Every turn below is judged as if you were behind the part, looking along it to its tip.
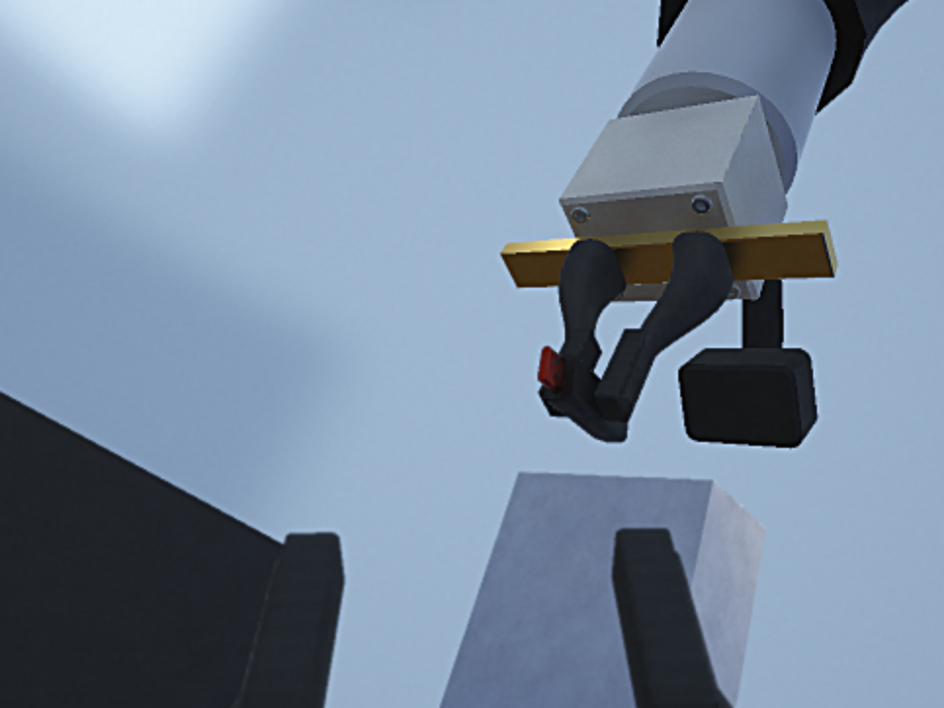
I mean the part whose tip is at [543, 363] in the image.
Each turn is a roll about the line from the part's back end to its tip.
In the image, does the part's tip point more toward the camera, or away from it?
toward

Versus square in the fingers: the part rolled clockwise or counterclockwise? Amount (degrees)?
clockwise, 5.8°

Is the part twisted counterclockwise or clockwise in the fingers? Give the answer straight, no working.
clockwise
